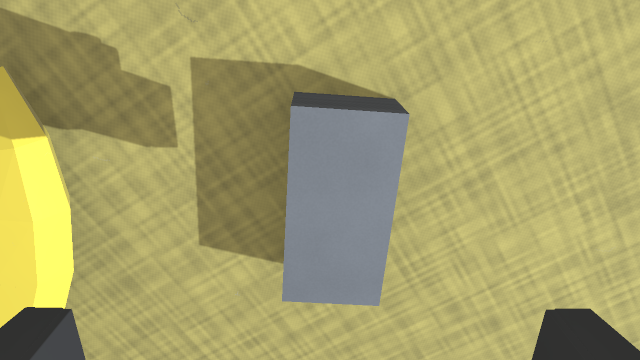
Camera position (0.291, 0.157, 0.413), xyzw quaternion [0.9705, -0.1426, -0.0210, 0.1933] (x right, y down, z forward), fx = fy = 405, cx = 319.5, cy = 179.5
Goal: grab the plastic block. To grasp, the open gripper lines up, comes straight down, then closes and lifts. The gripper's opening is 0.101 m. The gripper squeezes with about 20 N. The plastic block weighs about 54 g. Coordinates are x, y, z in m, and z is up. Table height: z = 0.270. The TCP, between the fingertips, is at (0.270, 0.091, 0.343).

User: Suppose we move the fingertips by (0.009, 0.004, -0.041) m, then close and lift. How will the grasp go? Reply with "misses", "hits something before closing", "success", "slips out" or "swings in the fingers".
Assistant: misses

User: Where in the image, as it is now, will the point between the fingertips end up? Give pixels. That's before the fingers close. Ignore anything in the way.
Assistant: (335, 228)

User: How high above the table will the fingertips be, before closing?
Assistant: 0.032 m
